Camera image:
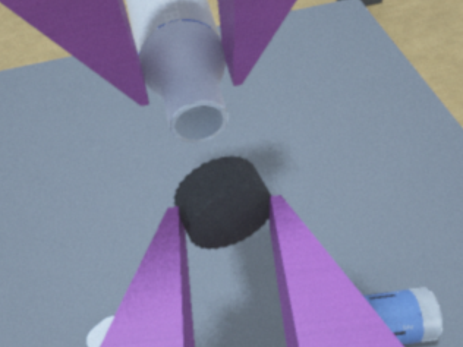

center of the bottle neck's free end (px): (199, 123)
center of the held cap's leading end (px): (215, 188)
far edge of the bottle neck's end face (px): (204, 141)
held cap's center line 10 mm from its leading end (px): (228, 213)
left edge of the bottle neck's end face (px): (170, 131)
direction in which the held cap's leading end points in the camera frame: [-0.39, -0.75, 0.54]
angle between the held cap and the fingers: 18 degrees
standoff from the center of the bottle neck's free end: 26.1 mm
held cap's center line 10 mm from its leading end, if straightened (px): (223, 215)
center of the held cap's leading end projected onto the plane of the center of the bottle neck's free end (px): (198, 125)
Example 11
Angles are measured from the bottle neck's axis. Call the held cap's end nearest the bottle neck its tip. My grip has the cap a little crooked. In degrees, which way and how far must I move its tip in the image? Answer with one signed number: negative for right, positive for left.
-10°
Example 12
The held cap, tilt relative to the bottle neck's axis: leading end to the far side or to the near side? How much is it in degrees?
3 degrees to the far side
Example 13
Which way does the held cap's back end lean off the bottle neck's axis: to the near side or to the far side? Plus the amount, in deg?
3 degrees to the near side
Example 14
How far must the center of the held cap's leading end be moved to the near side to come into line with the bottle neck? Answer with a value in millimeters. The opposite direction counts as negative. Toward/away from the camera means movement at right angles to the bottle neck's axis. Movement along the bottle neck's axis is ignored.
0.7
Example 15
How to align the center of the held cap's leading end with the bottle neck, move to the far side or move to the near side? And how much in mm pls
0.7 mm to the near side
